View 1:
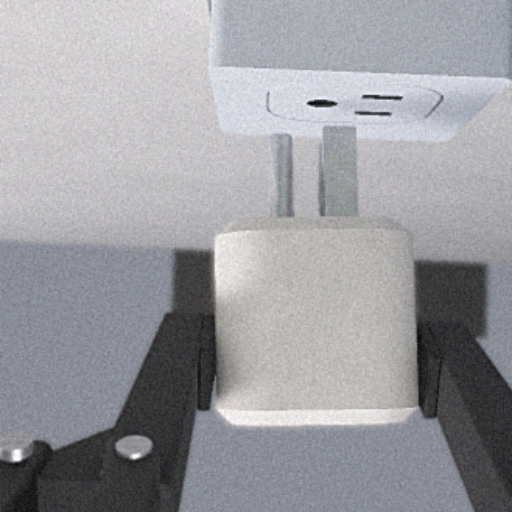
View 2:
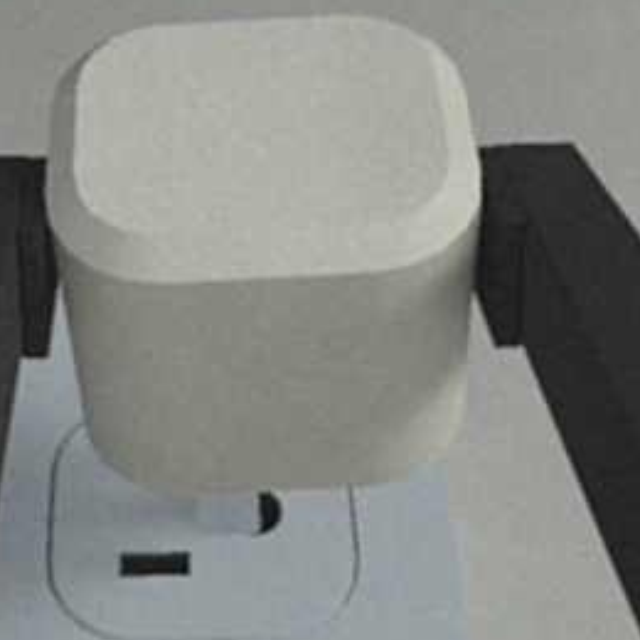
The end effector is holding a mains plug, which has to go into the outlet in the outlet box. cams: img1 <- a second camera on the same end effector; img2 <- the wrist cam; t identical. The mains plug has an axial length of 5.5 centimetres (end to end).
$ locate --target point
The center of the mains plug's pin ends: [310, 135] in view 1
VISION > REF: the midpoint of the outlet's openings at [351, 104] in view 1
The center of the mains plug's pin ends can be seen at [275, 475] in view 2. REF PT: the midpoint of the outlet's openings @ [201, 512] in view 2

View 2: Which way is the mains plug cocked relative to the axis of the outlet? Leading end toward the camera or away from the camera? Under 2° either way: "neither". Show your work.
Leading end at [275, 475]
50 mm back along its center line: [260, 159]
If it were straight, that would be at [284, 136]
The difference has a component of 22.4 px toward the camera
At about 7.76 px/mm, that's 22.4 / 7.76 = 2.9 mm
Its back end leans asin(2.9 / 50) = 3° that way, so its leading end points away from the camera
Answer: Away
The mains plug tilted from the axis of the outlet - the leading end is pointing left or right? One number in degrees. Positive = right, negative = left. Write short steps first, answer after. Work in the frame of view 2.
Leading end at [275, 475]
50 mm back along its center line: [260, 159]
If it were straight, that would be at [284, 136]
The difference has a component of 24.6 px left
At about 11.23 px/mm, that's 24.6 / 11.23 = 2.2 mm
Its back end leans asin(2.2 / 50) = 3° that way, so its leading end points right
Answer: +3
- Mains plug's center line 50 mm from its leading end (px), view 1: [314, 391]
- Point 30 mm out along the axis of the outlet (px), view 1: [347, 255]
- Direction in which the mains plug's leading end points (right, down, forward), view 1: [-0.01, -0.99, 0.14]
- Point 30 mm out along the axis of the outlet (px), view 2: [197, 333]
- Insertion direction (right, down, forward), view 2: [0.02, 0.78, 0.62]
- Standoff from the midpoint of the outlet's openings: 6.4 mm
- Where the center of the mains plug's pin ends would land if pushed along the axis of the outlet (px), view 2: [274, 510]
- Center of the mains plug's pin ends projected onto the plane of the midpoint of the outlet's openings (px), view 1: [311, 103]
